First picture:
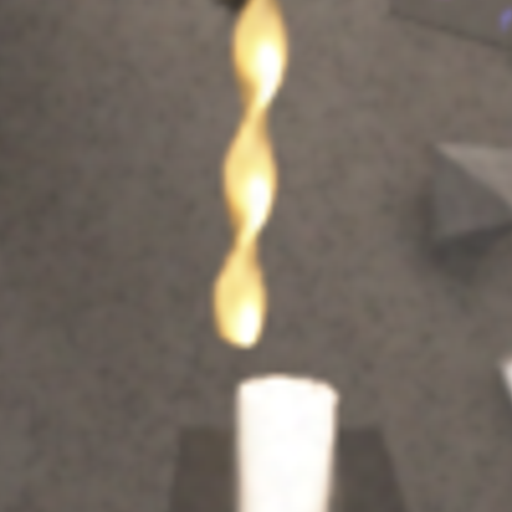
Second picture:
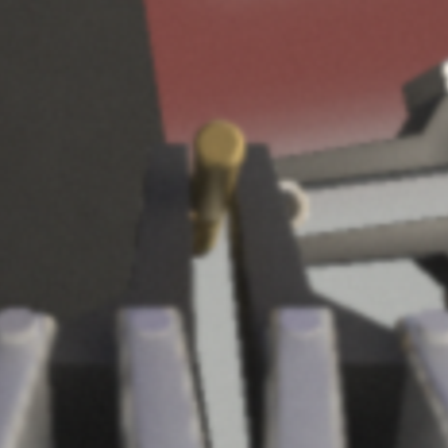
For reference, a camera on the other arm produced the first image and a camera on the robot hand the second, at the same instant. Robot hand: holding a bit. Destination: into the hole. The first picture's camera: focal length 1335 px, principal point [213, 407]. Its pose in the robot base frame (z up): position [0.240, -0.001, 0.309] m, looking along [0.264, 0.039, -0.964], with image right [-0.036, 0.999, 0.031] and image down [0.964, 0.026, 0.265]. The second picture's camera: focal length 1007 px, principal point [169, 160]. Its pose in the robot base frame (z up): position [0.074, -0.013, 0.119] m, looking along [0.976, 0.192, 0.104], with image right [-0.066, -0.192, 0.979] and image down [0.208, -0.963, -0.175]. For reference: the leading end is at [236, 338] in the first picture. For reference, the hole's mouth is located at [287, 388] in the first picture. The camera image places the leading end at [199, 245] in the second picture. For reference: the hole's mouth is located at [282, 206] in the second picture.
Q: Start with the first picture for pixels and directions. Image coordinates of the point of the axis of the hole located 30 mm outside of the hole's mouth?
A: [299, 120]
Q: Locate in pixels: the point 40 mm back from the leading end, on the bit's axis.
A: [262, 13]
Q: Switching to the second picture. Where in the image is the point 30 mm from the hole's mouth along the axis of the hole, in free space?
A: [303, 180]
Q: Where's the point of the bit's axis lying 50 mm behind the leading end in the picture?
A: [209, 195]
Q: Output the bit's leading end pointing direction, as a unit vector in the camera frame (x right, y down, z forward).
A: [0.00, 0.24, 0.97]
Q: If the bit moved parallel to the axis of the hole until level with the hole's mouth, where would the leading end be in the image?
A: [199, 247]
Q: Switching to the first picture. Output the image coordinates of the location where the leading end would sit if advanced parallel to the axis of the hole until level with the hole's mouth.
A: [235, 358]
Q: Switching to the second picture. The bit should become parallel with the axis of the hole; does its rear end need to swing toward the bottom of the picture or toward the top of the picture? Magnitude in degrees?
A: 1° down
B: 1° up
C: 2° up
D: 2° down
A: D
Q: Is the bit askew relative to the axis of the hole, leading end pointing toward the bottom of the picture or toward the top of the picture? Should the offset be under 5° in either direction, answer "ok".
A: ok
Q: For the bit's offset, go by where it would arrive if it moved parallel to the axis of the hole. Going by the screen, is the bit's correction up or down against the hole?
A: The correction is up on the screen.
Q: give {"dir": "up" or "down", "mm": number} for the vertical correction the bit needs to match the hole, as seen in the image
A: {"dir": "up", "mm": 9}
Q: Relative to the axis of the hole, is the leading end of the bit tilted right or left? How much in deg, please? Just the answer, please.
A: Right, 1°
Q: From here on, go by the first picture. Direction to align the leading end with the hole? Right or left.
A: Right
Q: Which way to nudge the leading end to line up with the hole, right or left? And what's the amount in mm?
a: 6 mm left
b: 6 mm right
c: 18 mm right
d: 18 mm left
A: b
